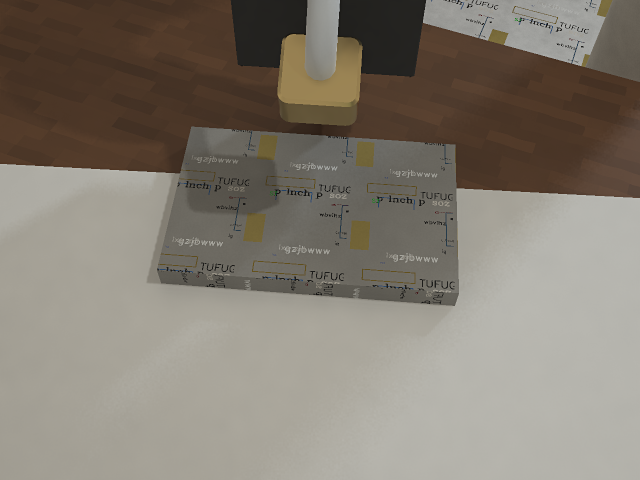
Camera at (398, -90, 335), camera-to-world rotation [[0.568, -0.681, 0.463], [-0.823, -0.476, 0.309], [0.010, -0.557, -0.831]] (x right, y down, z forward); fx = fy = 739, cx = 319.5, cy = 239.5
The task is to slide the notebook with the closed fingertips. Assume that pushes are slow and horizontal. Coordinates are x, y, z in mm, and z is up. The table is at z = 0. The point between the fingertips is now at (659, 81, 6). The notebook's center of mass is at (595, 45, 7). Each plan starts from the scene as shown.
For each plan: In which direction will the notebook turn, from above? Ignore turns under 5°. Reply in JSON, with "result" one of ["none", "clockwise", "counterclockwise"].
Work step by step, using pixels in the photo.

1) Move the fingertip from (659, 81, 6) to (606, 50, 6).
Center of mass: (315, 210)
Path: (326, 113) to (318, 194)
Looking along the push, its line passes 1 mm left of the center of mass.
That leaves almost no lever to turn it.
Answer: {"result": "none"}

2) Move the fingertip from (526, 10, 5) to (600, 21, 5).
Center of mass: (315, 210)
Path: (293, 338) to (355, 227)
Looking along the push, its line passes 24 mm right of the center of mass.
Pushing on the right turns it counterclockwise.
Answer: {"result": "counterclockwise"}

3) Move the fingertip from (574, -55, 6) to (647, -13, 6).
Center of mass: (315, 210)
Path: (456, 333) to (453, 198)
Looking along the push, its line passes 76 mm right of the center of mass.
Pushing on the right turns it counterclockwise.
Answer: {"result": "counterclockwise"}
